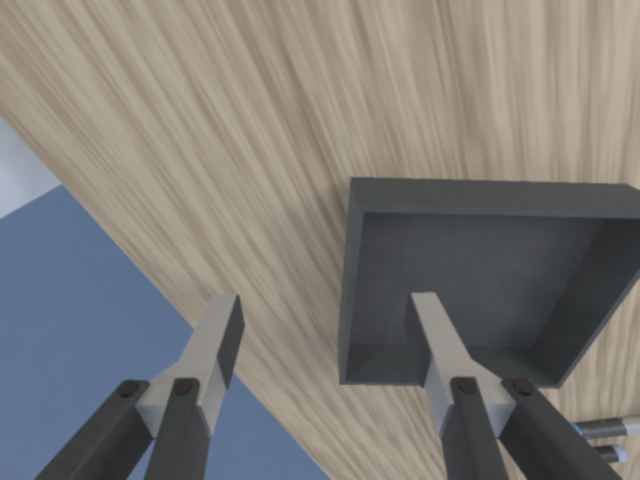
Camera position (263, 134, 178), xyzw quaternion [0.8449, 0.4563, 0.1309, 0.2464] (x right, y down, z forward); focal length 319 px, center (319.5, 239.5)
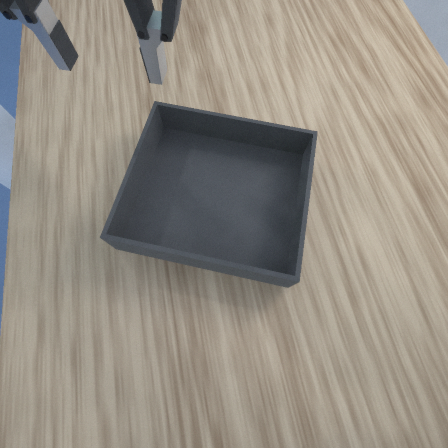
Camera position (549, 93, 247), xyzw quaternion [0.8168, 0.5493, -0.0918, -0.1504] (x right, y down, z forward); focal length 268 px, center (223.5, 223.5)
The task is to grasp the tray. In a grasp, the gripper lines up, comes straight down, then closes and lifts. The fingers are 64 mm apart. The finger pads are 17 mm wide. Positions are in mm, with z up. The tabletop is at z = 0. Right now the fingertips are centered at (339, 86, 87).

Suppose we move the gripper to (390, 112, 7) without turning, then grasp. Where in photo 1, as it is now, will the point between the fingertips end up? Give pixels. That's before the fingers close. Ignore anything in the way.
(399, 252)

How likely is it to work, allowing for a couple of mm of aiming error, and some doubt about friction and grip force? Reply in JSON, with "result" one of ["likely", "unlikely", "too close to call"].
{"result": "unlikely"}

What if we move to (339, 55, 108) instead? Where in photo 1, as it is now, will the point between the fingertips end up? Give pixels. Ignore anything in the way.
(253, 384)

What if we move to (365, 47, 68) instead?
(287, 343)
